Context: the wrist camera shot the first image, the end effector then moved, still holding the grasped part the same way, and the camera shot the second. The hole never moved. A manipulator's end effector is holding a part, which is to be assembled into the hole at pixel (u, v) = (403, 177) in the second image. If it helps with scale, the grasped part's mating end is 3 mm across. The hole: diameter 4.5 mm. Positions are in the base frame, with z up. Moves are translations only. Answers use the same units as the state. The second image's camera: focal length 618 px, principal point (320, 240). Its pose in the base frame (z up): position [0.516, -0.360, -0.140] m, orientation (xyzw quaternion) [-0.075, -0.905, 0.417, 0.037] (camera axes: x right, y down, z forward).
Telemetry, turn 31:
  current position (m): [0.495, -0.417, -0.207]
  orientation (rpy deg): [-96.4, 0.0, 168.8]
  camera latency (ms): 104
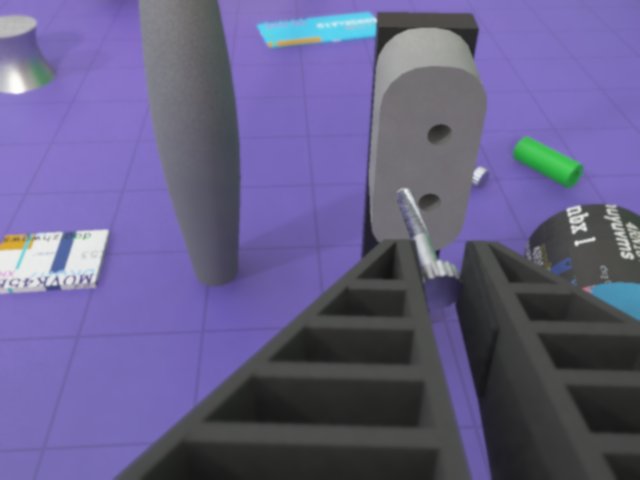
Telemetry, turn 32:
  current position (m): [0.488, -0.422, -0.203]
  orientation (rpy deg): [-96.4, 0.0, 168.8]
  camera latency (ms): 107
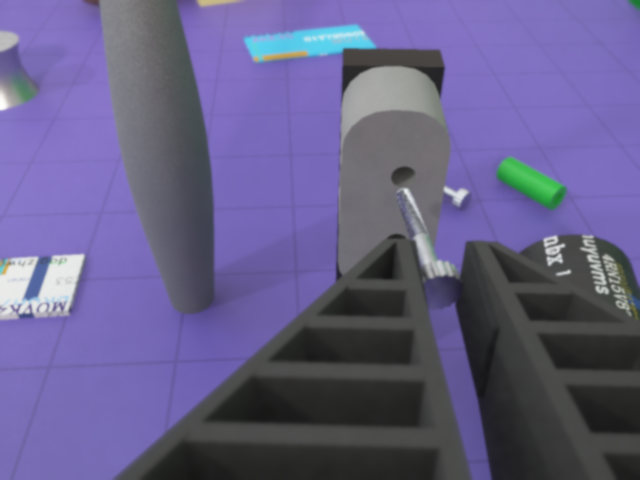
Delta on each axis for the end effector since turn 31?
[-0.007, -0.005, 0.004]
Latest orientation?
[-96.4, 0.0, 168.8]
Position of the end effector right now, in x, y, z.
[0.488, -0.422, -0.203]
